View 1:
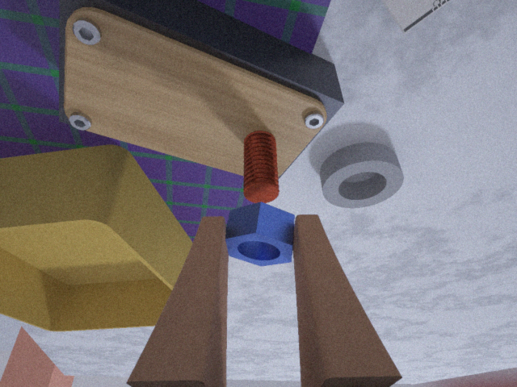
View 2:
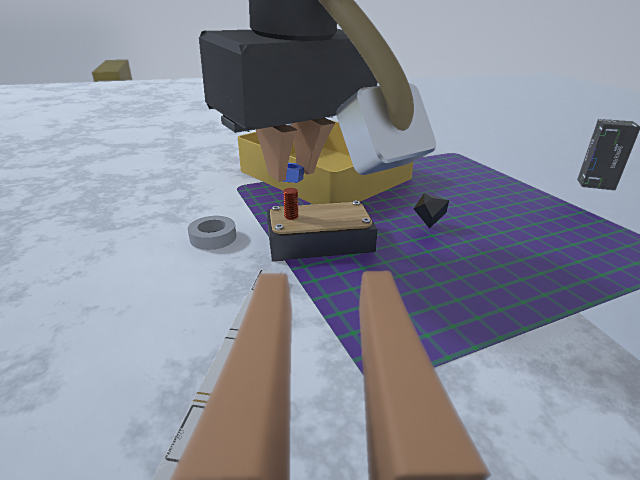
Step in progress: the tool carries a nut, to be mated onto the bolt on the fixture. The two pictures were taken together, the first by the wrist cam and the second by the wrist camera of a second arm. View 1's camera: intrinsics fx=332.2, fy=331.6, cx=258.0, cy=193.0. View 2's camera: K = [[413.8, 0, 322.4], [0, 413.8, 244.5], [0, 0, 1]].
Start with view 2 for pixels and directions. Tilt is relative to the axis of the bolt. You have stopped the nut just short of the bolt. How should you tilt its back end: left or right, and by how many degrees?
Left, 7°
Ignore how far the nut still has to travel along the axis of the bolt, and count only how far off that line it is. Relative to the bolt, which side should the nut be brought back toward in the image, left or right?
Right
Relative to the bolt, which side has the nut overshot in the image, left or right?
Left
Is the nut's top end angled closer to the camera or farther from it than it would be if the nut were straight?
It's angled farther from the camera.
